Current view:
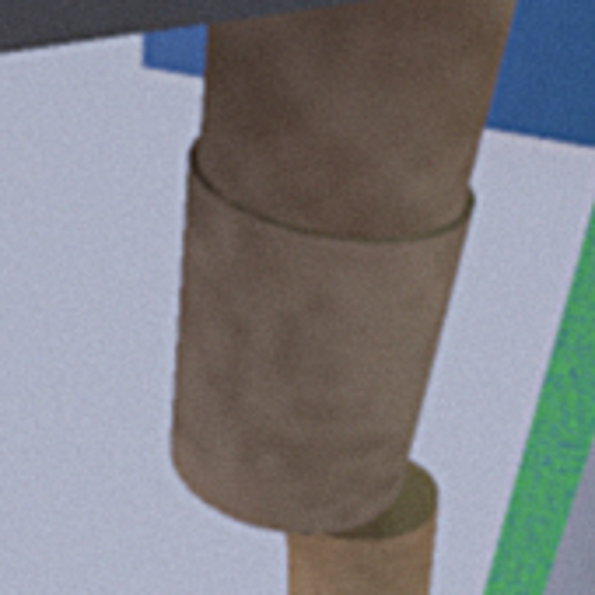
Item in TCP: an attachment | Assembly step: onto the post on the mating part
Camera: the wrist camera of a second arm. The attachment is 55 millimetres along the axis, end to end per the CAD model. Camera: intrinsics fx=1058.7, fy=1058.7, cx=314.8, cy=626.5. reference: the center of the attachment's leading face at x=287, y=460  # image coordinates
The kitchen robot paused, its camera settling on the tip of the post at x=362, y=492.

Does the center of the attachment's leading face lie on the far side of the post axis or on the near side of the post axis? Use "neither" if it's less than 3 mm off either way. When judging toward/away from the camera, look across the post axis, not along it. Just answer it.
neither
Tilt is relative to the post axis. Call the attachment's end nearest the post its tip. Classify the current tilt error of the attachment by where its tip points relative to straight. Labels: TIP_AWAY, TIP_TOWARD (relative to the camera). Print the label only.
TIP_AWAY
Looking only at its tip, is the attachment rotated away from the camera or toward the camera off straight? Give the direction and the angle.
Away from the camera, 2°
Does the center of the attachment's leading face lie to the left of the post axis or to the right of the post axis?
left
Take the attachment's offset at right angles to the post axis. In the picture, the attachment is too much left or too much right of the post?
Too much left
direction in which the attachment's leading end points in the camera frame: [-0.15, 0.69, 0.71]
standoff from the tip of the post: 2 mm
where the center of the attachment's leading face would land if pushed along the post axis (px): x=288, y=487
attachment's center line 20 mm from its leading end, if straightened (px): x=279, y=110
